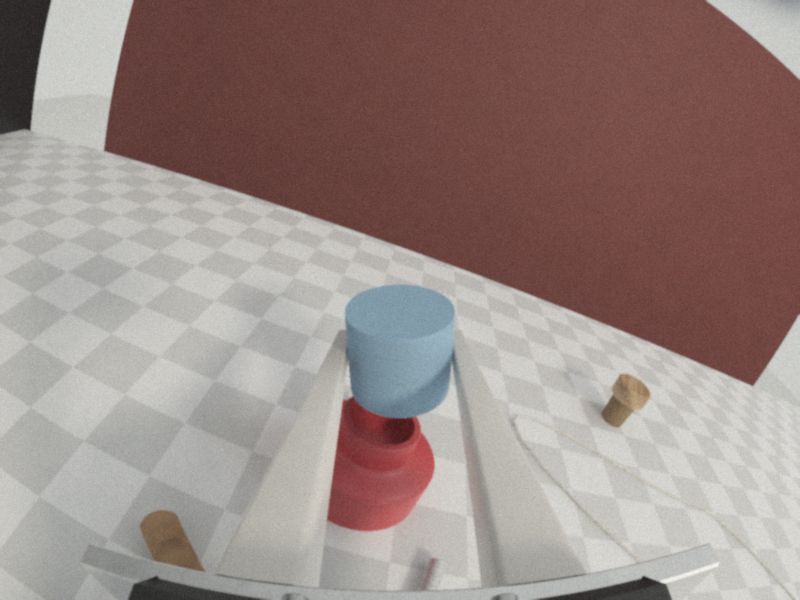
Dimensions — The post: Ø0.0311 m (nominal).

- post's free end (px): [382, 419]
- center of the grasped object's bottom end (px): [399, 384]
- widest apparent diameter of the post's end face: 80 px
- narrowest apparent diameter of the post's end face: 52 px
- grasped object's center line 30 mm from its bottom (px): [399, 312]
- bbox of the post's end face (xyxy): [344, 392, 420, 449]
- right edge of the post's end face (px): [419, 434]
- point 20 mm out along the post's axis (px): [400, 379]
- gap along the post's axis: 14.8 mm
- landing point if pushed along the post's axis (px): [387, 413]
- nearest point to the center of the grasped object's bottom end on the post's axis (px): [395, 390]
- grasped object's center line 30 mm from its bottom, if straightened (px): [429, 316]
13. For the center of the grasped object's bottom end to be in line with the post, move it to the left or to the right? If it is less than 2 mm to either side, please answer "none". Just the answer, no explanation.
none
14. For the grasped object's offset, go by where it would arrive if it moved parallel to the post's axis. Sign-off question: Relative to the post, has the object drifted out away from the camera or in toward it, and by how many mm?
Out away from the camera, 4.3 mm
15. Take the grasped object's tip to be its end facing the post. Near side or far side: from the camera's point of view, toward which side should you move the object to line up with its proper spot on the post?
Near side
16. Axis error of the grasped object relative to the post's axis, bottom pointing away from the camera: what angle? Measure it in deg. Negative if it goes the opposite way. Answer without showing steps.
6
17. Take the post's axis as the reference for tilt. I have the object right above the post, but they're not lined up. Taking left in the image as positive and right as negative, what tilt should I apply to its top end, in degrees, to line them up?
-18°
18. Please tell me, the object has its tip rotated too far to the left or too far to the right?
Too far to the right.
